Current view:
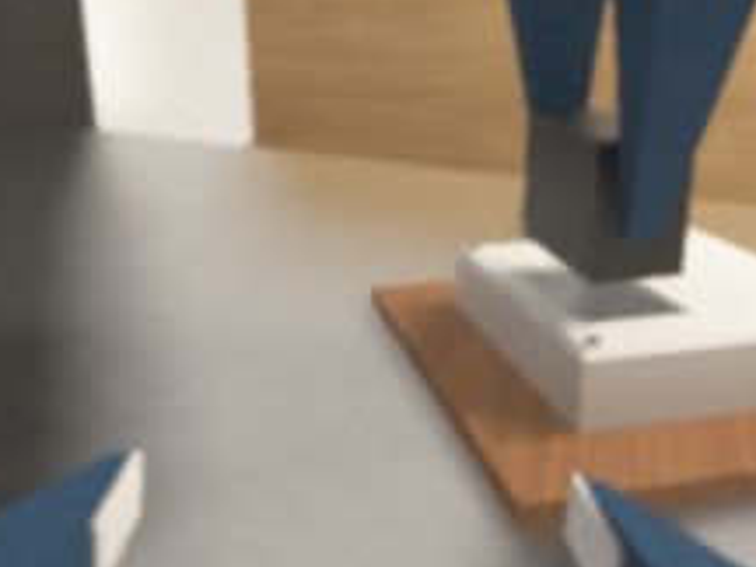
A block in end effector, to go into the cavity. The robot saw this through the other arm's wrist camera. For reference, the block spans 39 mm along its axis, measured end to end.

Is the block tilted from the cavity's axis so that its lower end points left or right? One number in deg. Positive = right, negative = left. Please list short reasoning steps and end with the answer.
Lower end at (596, 255)
30 mm back along its center line: (603, 154)
If it were straight, that would be at (601, 153)
The difference has a component of 1.7 px right
At about 3.65 px/mm, that's 1.7 / 3.65 = 0.5 mm
Its tail end leans asin(0.5 / 30) = 1° that way, so its lower end points left
=> -1
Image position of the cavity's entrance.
(593, 288)
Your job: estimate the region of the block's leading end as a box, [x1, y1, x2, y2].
[524, 230, 680, 284]
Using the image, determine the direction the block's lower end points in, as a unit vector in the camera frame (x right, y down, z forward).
[0.02, 0.95, 0.30]
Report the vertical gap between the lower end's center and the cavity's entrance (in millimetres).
10.7 mm
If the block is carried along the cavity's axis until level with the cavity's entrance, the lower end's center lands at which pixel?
(594, 289)
